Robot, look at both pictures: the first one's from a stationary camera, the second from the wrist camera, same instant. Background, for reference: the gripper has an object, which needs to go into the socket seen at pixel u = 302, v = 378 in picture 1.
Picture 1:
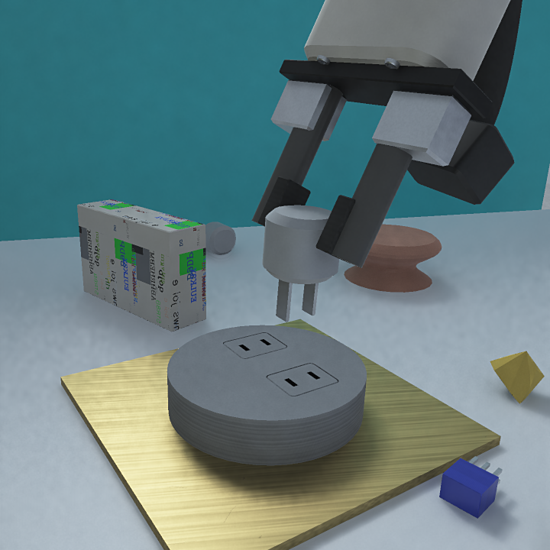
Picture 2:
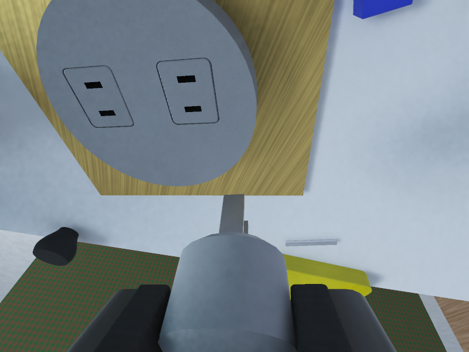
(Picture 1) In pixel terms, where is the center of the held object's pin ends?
(295, 315)

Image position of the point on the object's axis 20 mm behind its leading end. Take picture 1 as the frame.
(300, 266)

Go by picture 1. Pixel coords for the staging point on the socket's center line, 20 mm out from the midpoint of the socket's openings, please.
(304, 338)

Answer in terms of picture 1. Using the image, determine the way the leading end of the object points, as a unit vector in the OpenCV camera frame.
[-0.08, 0.94, 0.33]

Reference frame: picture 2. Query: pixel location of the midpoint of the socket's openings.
(189, 94)

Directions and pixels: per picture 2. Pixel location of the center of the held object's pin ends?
(236, 209)

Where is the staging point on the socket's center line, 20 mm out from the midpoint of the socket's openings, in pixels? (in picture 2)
(176, 117)

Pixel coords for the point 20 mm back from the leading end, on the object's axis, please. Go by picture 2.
(233, 267)

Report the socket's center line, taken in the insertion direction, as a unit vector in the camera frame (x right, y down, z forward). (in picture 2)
[0.09, -0.66, 0.74]

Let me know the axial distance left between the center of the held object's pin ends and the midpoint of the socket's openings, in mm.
43

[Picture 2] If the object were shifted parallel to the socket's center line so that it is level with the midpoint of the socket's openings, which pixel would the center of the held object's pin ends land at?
(243, 137)

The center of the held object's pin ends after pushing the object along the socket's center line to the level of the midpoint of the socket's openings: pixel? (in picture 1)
(290, 414)

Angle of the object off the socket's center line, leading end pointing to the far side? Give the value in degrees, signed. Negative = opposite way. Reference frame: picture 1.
0

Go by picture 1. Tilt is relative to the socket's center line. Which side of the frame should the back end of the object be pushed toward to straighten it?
Left

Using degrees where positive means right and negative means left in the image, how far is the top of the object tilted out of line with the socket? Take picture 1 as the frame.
2°

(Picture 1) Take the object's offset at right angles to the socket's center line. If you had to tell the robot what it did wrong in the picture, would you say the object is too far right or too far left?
I'd say it's too far left.

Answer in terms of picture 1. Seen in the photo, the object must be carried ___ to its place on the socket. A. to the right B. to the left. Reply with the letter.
A

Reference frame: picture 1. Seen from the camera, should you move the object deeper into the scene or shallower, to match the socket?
Deeper

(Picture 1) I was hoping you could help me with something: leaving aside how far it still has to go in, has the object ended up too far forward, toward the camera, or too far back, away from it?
forward

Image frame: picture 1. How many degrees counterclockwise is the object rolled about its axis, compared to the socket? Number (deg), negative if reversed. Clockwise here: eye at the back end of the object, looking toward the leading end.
3
